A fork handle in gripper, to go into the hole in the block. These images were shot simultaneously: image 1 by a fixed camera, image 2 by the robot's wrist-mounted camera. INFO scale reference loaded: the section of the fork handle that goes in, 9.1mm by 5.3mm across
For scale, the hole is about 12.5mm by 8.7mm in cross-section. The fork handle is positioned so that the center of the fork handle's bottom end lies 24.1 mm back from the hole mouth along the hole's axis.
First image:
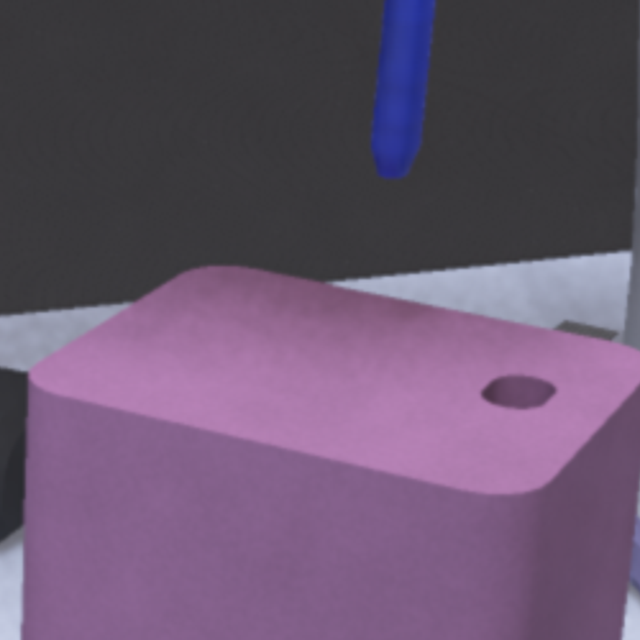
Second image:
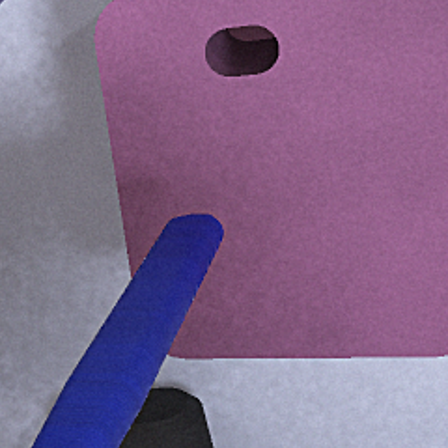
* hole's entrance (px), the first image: (518, 391)
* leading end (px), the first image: (392, 174)
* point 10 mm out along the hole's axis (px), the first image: (525, 320)
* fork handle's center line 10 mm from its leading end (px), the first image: (400, 101)
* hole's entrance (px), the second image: (241, 51)
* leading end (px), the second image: (199, 223)
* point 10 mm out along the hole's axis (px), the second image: (236, 62)
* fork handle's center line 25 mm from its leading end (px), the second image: (164, 285)
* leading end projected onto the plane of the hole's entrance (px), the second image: (215, 178)
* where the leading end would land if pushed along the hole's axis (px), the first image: (379, 341)
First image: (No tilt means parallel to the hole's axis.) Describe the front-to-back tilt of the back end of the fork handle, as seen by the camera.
Leaning away from the camera
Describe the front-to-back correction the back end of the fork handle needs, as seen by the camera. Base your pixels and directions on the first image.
Leaning toward the camera
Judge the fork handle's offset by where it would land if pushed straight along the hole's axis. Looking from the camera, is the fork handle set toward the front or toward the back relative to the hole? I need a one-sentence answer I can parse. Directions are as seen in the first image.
It is set toward the back.
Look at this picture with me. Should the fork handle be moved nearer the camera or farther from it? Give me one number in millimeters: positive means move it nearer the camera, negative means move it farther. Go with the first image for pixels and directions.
+14.1 mm
